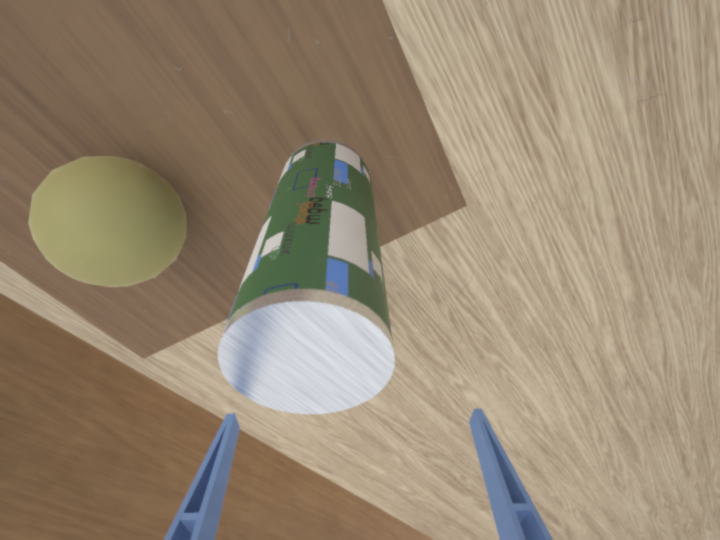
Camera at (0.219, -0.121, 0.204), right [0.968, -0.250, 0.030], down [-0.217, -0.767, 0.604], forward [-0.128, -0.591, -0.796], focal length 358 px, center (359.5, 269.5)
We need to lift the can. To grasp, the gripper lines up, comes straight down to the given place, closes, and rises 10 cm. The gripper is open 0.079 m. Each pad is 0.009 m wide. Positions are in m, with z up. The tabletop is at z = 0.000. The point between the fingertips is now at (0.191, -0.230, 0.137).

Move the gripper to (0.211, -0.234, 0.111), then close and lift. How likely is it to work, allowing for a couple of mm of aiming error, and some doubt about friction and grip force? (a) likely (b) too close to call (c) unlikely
c

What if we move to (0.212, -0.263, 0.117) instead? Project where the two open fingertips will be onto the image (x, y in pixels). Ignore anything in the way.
(330, 407) and (513, 404)

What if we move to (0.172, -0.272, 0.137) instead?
(241, 480) and (433, 475)
